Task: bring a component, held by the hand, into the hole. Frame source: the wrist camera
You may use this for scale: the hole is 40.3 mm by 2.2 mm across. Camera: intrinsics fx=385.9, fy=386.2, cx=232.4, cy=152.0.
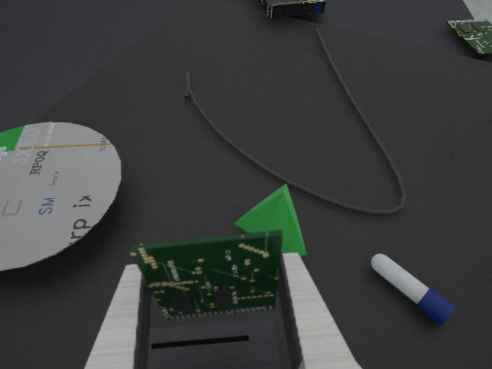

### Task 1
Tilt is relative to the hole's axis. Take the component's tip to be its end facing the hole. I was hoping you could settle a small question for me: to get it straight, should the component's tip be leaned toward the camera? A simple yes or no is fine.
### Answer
Yes
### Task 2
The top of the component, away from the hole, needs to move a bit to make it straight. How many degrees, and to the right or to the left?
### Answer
4° to the right
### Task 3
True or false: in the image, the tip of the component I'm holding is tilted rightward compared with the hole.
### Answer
True
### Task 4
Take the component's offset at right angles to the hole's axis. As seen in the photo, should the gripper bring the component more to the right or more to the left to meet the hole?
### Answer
It should bring it more to the left.
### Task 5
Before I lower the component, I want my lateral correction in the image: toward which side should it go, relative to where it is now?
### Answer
The left.
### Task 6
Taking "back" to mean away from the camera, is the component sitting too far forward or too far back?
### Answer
too far back
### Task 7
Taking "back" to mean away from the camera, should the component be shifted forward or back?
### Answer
forward
